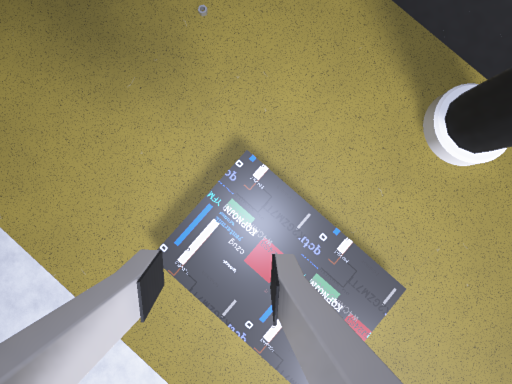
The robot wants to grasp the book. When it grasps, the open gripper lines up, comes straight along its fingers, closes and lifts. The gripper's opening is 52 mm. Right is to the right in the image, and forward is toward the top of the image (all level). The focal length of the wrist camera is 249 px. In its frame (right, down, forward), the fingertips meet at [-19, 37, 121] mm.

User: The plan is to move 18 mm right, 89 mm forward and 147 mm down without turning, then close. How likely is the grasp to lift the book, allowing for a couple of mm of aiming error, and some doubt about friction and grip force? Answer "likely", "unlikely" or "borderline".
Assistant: unlikely

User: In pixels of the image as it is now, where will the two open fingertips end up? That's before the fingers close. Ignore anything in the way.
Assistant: [229, 153] and [276, 155]

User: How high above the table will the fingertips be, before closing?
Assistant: 12 mm
